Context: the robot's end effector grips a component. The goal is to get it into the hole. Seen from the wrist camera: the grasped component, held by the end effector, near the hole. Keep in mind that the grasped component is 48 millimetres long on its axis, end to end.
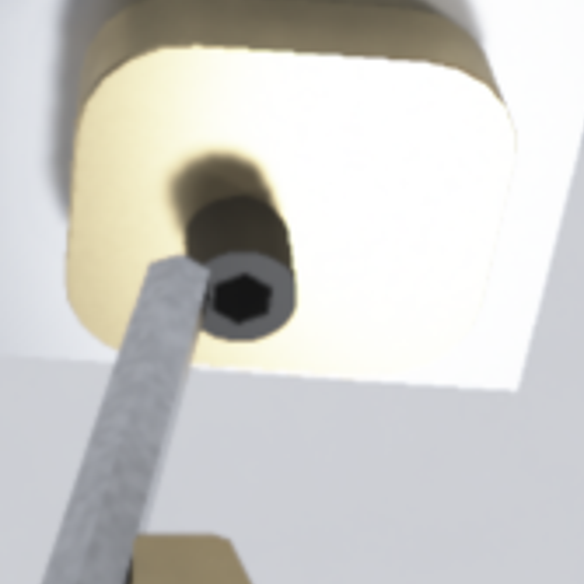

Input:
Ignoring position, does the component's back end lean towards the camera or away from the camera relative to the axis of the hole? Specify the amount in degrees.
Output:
away, 1°
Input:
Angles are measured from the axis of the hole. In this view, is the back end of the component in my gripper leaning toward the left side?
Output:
Yes
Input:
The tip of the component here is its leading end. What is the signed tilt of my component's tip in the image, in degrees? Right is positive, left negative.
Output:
13°
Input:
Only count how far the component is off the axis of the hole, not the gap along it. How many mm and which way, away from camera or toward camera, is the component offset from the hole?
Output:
12 mm toward the camera.
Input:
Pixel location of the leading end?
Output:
(180, 277)
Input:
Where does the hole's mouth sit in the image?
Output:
(241, 298)
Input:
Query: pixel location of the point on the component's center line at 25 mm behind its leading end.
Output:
(96, 553)
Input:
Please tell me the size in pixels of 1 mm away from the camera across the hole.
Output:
8.8
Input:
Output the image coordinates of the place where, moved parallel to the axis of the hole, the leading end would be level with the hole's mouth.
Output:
(178, 194)
